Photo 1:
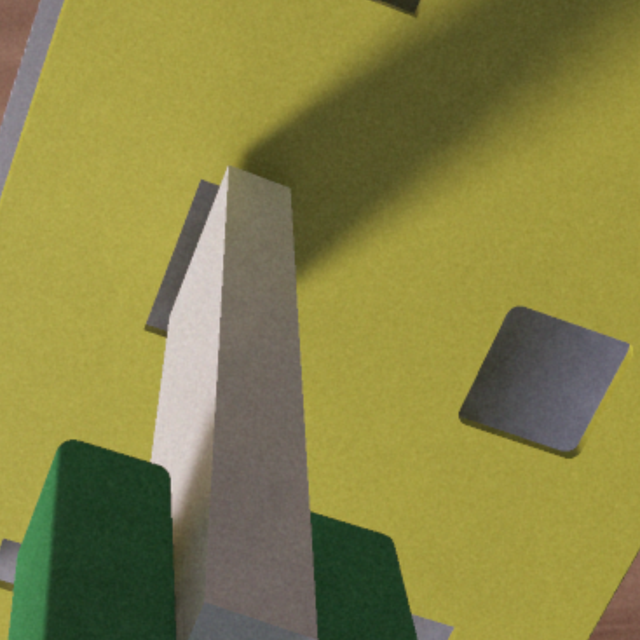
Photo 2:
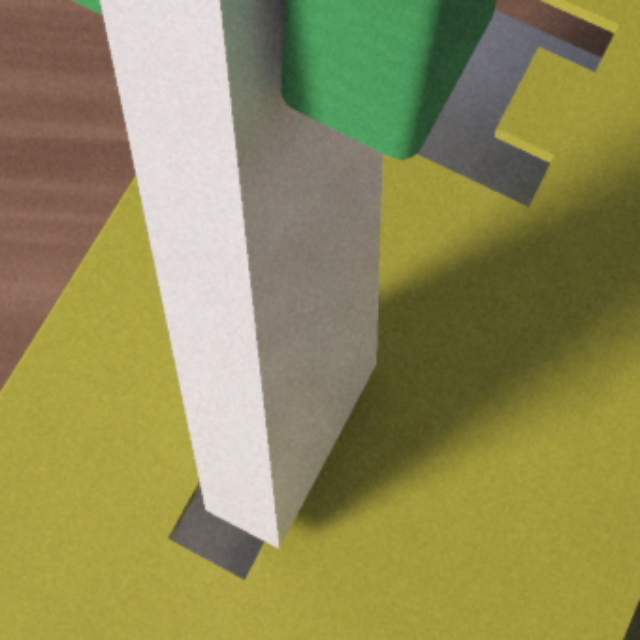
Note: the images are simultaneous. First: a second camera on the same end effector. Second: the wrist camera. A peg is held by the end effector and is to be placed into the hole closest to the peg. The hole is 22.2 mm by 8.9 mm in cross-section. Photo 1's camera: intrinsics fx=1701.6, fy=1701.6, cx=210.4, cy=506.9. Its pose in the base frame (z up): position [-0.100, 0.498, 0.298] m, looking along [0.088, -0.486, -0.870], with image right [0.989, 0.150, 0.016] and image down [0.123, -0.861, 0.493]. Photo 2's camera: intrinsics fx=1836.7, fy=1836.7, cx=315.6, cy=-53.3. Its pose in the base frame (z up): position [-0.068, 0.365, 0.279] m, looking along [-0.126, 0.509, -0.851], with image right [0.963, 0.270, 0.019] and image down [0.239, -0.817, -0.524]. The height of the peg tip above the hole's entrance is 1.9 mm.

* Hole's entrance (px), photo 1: (203, 267)
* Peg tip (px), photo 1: (228, 253)
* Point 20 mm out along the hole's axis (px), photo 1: (205, 328)
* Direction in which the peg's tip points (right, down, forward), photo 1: [0.02, -0.45, 0.89]
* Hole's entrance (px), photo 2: (258, 461)
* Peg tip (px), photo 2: (293, 435)
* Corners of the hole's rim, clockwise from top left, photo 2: (271, 350), (345, 388), (244, 580), (167, 538)
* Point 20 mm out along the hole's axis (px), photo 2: (256, 401)
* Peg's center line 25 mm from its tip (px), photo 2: (286, 340)
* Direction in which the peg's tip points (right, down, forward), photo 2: [0.02, 0.57, 0.82]
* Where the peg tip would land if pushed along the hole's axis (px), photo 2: (292, 440)
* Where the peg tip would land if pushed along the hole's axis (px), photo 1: (228, 248)

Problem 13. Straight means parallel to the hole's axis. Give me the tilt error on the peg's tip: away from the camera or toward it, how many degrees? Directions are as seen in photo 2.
Toward the camera, 3°

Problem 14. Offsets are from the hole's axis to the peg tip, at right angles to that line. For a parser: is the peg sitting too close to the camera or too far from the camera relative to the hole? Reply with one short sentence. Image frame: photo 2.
It is too far from the camera.

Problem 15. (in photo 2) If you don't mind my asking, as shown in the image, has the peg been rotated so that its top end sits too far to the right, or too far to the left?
Its top end sits 2° too far to the left.

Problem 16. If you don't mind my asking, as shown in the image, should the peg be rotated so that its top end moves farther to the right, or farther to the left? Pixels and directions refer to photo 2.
Its top end should move 2° farther to the right.

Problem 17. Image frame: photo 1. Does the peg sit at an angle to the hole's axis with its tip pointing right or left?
Right

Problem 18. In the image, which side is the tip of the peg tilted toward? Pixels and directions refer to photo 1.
Right

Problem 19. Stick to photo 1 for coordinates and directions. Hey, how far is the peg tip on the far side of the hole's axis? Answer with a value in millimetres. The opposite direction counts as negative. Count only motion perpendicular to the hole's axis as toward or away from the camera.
-2

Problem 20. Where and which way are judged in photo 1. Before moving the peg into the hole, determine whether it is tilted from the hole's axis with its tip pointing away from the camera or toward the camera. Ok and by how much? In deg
Away, 3°

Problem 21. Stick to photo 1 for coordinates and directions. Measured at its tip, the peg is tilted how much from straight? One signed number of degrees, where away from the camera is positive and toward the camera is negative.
+3°
